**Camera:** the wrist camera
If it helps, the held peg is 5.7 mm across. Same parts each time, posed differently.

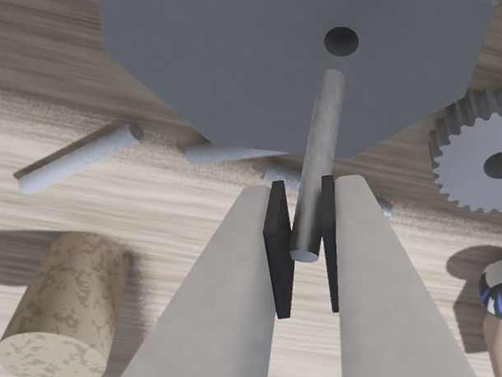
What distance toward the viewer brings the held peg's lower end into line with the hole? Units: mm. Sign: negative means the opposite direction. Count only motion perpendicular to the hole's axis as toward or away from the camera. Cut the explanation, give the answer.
+4
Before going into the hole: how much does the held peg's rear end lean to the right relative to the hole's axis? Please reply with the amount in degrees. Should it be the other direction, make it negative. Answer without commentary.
-7.3
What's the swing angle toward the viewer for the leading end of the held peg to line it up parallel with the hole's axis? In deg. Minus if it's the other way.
-16.5
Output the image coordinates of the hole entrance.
(341, 41)
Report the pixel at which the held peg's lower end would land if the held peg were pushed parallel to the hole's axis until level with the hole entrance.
(332, 57)
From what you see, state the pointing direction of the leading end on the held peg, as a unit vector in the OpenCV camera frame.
[0.09, -0.84, 0.53]

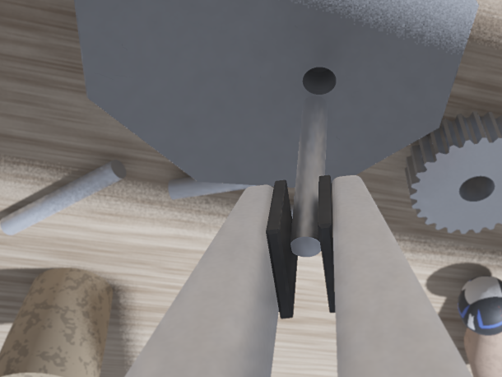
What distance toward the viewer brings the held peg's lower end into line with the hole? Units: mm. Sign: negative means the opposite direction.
+4
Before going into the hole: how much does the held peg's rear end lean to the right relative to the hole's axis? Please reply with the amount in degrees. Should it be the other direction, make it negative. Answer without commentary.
-4.0
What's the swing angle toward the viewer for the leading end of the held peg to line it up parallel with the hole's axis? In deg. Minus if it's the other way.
-0.1
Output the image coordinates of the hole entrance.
(319, 81)
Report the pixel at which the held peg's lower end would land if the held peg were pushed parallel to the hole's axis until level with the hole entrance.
(314, 94)
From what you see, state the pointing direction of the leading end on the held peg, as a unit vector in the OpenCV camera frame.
[-0.03, -0.66, 0.75]
